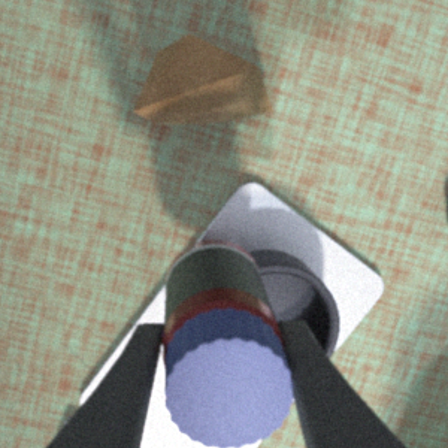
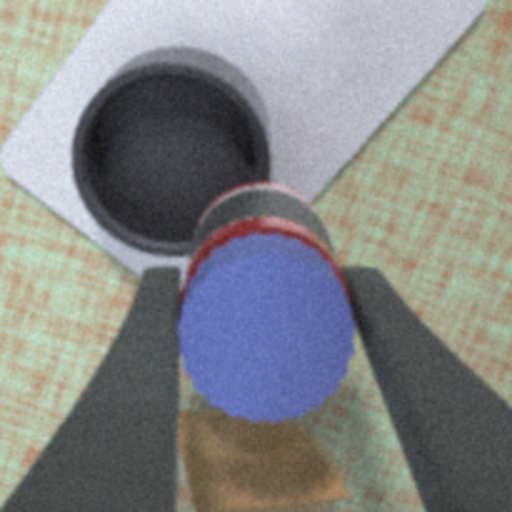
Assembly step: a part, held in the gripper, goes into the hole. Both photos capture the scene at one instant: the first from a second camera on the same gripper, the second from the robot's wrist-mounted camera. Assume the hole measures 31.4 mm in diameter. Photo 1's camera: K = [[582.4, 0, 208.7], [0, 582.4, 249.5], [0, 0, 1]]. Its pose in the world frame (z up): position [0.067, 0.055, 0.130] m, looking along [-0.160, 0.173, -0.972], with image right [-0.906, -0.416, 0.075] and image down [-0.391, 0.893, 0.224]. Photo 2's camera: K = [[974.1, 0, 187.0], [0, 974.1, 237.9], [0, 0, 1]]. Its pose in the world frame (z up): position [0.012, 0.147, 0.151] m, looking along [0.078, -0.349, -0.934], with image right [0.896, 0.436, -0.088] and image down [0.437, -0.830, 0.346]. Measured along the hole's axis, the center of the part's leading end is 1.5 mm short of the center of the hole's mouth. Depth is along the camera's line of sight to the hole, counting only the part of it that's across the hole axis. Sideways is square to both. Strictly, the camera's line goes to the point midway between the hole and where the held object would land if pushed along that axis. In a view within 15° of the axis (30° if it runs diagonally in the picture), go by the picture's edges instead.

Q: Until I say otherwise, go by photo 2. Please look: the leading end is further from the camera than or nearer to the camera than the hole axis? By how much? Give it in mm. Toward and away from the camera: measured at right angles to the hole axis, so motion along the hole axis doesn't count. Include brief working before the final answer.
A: Photo 2: leading end at [260, 246], hole at [169, 164]
Photo 1: leading end at [212, 281], hole at [275, 329]
Let g be the gap along the axis, d the offset away from photo 2's camera, and s the offset to the right in photo 2
s ≈ 19.3 mm
In photo 2 it looks 8.2 mm out along the axis: 0.29 g + 0.94 d - 0.18 s = 8.2
In photo 1 it looks -18.6 mm out along the axis: 0.4 g - 0.74 d - 0.54 s = -18.6
Solving: g = 1.6 mm, d = 11.9 mm
=> Further, 11.9 mm

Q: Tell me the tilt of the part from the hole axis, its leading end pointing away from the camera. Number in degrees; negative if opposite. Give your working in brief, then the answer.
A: If it were straight, the part would be seen about 21° from end-on
It's seen about 14° from end-on
Its back end leans 21 - 14 = 7° nearer to the camera, so its leading end points further from the camera
=> 7

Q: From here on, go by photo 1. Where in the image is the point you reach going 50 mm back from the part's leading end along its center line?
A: [228, 389]

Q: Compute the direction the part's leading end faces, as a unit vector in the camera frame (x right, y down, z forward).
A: [-0.05, -0.35, 0.94]

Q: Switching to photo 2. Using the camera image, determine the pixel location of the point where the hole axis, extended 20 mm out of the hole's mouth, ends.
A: [156, 198]

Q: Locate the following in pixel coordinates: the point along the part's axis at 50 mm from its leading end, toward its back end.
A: [265, 334]

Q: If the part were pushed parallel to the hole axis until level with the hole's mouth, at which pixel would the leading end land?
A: [261, 244]

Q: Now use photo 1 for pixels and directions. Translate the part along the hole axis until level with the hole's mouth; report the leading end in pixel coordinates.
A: [212, 279]

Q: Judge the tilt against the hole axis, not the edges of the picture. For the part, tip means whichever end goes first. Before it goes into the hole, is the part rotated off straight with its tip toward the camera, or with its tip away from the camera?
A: It's rotated with its tip toward the camera.

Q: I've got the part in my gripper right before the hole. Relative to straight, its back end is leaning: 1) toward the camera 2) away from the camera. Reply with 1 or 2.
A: 2
